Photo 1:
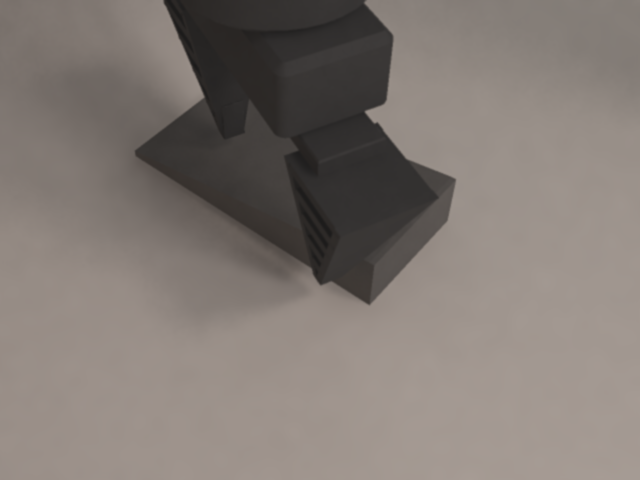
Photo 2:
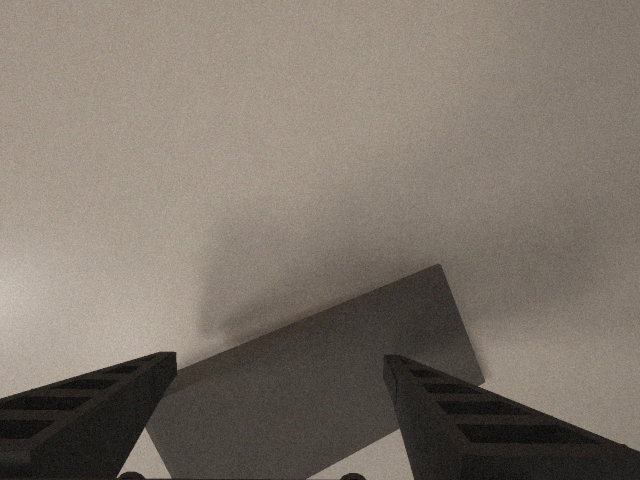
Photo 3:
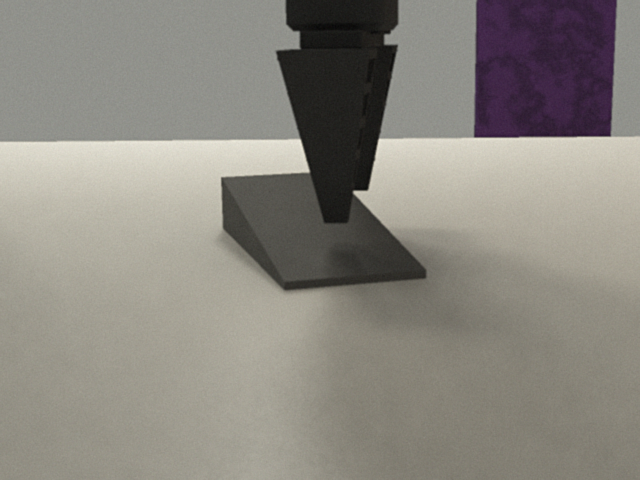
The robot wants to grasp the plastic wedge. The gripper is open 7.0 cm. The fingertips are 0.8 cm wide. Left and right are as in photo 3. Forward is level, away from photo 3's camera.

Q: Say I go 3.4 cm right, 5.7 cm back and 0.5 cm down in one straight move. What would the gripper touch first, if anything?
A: Nothing
